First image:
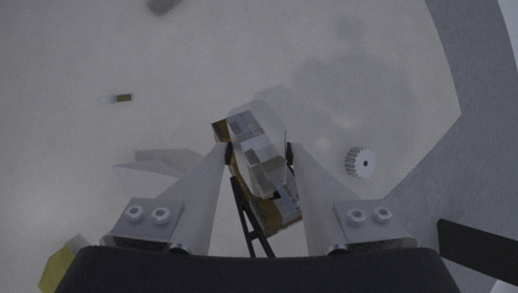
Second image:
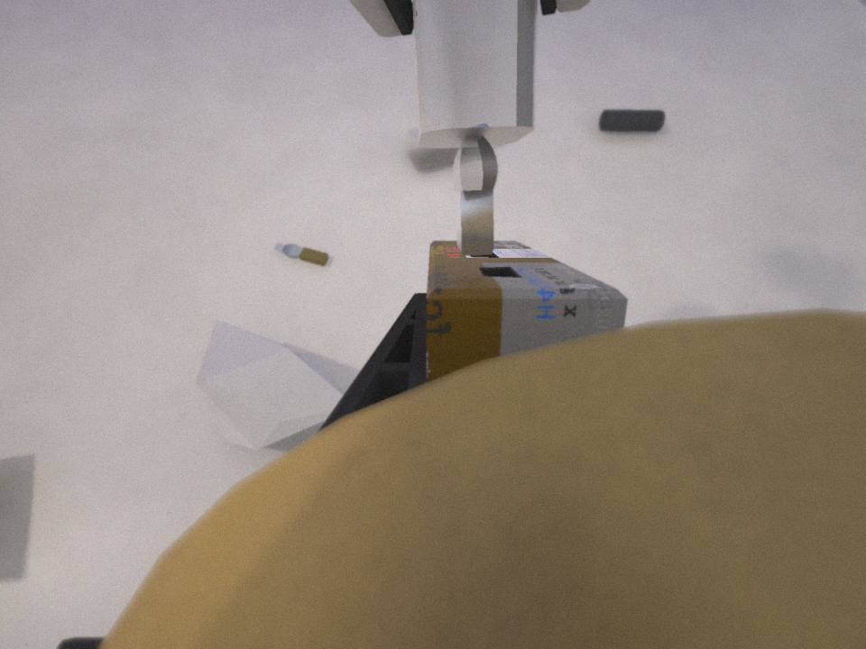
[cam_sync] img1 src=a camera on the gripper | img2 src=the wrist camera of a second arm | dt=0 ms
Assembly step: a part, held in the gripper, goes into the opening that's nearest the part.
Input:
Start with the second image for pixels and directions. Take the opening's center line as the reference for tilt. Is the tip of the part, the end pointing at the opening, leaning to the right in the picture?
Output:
Yes

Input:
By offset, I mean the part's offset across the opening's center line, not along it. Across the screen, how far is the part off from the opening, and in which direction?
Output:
5.5 mm to the left

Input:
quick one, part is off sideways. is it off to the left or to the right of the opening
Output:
to the left

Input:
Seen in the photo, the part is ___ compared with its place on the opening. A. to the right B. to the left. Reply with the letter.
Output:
B
